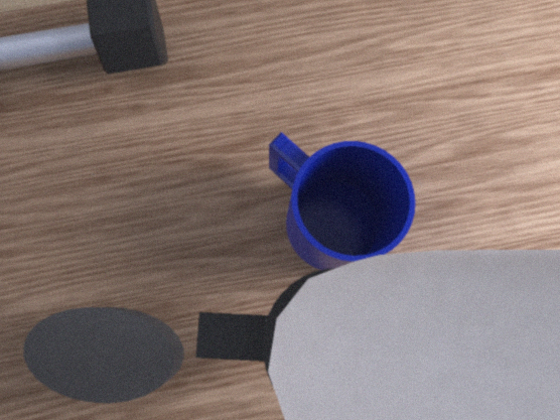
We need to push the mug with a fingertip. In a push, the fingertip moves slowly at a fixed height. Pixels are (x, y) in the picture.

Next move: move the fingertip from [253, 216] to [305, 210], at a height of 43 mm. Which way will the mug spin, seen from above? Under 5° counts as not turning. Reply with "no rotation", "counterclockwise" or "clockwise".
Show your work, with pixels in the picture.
In the picture, it goes mostly right.
The center of mass is at [334, 209].
The push's line passes through the center of mass.
Pushing right, through the center of mass, slides it with almost no turn.
Answer: no rotation
